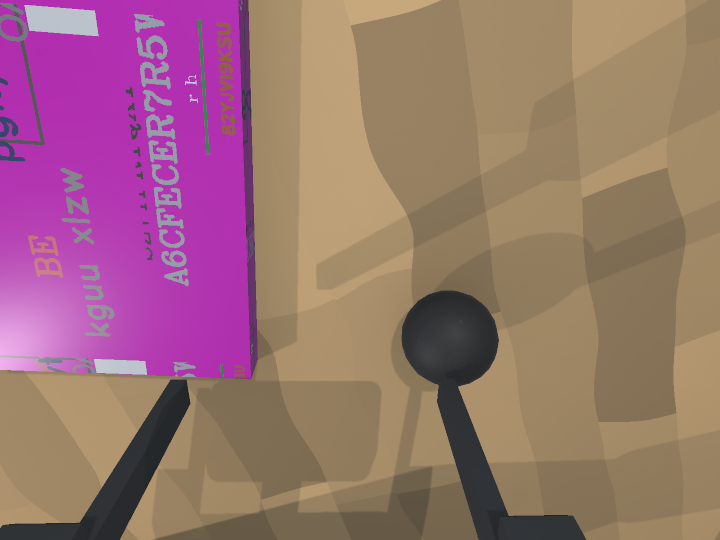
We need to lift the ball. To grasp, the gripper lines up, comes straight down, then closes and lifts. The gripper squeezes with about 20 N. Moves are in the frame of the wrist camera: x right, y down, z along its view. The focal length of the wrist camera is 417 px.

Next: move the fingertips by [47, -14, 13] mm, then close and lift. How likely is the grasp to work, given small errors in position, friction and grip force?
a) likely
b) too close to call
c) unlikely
a
